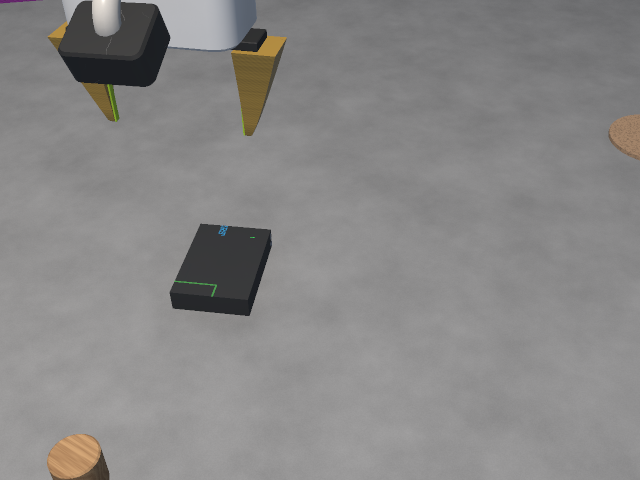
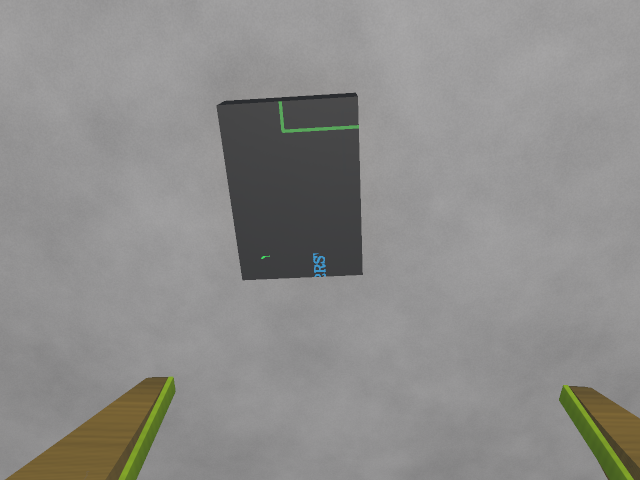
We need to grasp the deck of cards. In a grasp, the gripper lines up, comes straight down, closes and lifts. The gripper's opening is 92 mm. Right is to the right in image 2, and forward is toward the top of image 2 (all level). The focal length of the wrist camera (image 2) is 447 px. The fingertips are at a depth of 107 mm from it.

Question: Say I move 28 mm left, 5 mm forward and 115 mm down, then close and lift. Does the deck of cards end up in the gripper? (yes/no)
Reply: yes

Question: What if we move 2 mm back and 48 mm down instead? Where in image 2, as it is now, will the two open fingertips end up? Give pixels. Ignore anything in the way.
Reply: [220, 290] and [492, 295]

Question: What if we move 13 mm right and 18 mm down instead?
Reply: [243, 338] and [576, 345]

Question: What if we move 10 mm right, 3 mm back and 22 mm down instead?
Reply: [233, 338] and [556, 345]

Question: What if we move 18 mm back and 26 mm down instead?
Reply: [209, 369] and [507, 375]
